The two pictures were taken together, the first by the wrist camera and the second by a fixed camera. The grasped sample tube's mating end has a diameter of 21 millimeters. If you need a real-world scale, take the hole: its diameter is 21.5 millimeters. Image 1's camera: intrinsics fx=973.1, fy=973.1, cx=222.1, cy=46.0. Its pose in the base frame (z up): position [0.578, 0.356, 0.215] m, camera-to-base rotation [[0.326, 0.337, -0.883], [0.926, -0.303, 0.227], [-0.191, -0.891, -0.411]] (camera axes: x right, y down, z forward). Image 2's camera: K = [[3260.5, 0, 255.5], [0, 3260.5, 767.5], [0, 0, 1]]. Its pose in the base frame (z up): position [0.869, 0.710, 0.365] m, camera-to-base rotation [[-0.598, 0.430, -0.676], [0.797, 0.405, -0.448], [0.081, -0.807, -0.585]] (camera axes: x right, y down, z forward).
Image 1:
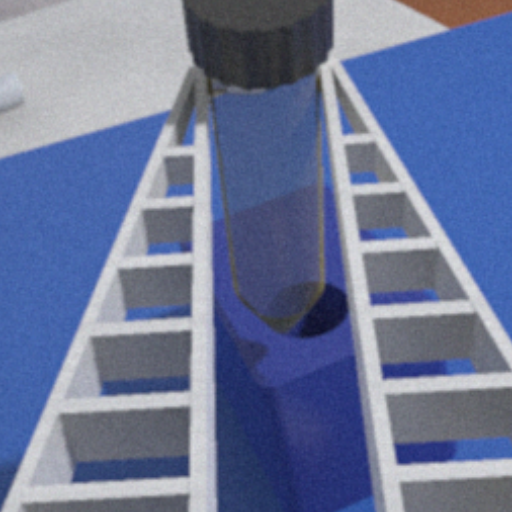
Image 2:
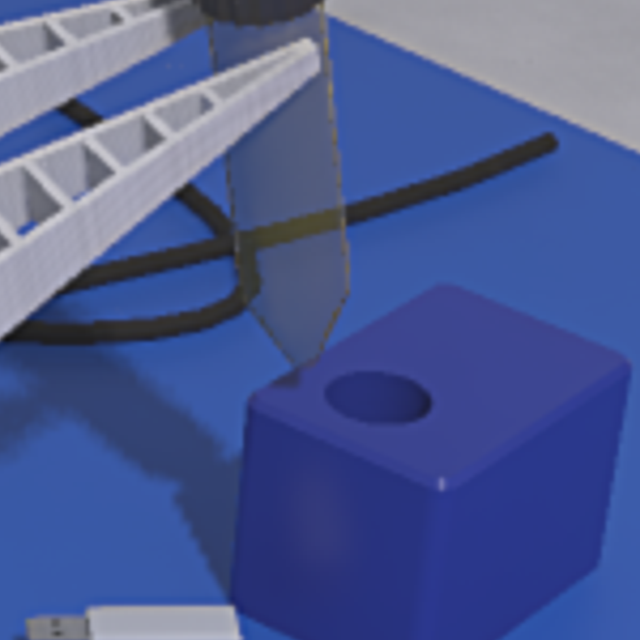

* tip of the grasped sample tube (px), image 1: (281, 324)
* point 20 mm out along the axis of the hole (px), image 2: (389, 307)
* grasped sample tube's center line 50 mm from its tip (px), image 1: (271, 186)
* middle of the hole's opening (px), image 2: (378, 398)
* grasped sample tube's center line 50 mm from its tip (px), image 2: (281, 159)
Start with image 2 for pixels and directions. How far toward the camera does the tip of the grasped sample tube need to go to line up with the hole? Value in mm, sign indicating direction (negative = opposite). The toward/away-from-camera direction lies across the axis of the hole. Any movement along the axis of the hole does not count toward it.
-4.3
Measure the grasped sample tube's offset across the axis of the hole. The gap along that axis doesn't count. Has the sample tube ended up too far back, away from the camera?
No
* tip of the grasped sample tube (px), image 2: (304, 360)
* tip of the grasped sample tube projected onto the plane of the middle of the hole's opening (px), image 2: (299, 400)
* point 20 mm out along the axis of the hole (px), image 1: (295, 245)
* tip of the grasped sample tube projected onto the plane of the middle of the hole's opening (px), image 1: (287, 352)
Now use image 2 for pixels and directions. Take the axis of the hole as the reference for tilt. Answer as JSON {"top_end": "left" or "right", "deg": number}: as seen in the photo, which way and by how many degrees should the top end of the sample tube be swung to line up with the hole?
{"top_end": "right", "deg": 9}
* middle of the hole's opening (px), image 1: (307, 308)
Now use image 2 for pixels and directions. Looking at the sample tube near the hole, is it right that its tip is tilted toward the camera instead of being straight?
No
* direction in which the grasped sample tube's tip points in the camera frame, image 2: [0.09, 0.64, 0.76]
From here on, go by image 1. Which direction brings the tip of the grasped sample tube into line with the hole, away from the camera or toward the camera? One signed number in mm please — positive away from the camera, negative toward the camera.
14.2
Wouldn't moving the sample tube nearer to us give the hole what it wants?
No
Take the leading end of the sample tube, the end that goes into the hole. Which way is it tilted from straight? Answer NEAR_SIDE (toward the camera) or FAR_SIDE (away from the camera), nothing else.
FAR_SIDE
